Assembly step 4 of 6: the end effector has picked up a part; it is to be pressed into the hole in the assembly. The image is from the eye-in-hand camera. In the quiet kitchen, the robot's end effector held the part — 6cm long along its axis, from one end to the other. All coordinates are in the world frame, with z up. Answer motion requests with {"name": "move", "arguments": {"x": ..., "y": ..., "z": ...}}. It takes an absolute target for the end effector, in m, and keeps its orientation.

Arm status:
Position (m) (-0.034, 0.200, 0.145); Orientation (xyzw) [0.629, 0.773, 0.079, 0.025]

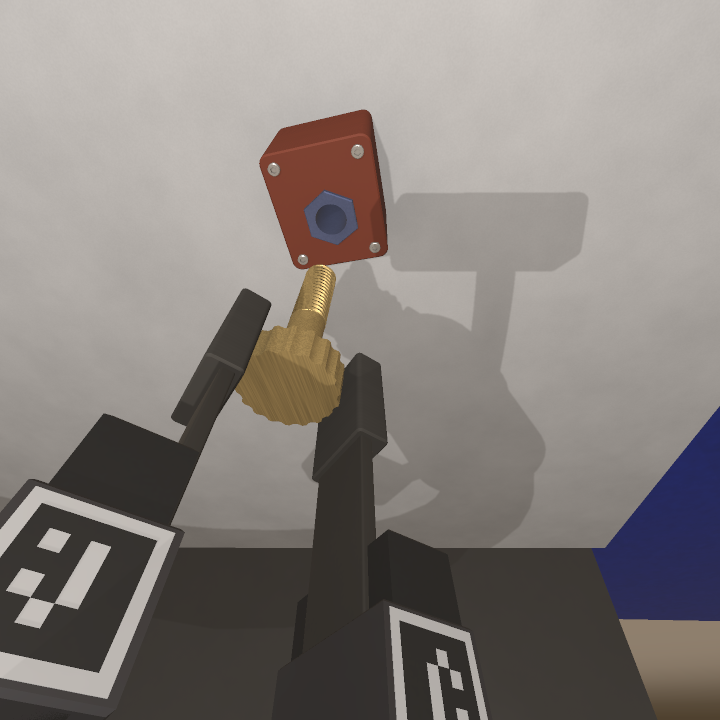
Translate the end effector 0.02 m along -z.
{"name": "move", "arguments": {"x": -0.034, "y": 0.200, "z": 0.125}}
